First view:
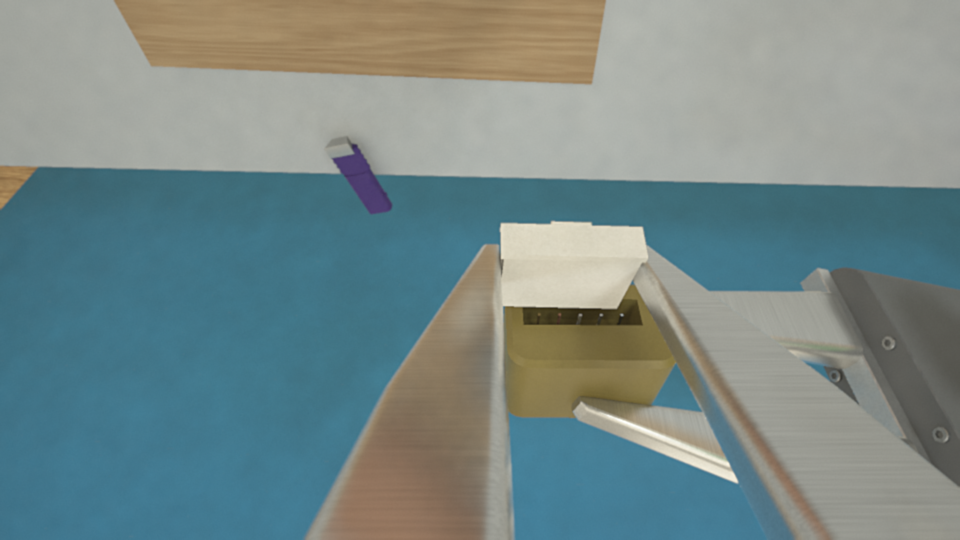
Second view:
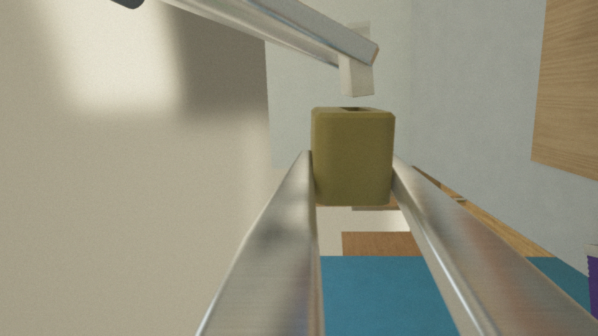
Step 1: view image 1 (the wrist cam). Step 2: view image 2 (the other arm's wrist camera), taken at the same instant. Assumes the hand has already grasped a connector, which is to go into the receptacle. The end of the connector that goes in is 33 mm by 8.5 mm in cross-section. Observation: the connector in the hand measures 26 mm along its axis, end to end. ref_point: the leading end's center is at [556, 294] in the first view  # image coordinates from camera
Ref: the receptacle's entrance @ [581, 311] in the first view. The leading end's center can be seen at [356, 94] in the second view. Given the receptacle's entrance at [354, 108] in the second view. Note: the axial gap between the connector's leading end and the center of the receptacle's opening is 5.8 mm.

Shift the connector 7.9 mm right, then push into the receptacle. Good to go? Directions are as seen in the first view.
No. Tilt the connector's rear end 4° left and 7° to the far side, pivoting on its leading end. Then make that move, and guide it straight in.
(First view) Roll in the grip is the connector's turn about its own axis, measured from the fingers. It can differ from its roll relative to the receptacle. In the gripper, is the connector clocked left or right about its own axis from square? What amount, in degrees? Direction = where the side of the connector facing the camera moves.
0°
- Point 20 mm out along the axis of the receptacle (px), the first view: [593, 267]
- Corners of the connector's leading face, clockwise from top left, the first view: [497, 279], [612, 282], [616, 309], [497, 306]
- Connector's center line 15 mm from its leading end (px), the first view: [565, 265]
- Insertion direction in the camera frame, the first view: [-0.01, 0.64, 0.77]
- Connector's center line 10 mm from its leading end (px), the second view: [354, 70]
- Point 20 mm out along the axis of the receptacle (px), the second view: [356, 58]
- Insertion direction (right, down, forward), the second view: [0.00, 0.97, 0.23]
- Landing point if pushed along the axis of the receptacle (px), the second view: [355, 108]
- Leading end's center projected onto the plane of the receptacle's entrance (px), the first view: [553, 306]
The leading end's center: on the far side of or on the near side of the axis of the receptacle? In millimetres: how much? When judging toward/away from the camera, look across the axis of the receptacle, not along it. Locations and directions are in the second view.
7.9 mm to the far side
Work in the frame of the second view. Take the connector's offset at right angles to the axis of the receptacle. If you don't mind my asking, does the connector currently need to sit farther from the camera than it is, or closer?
closer
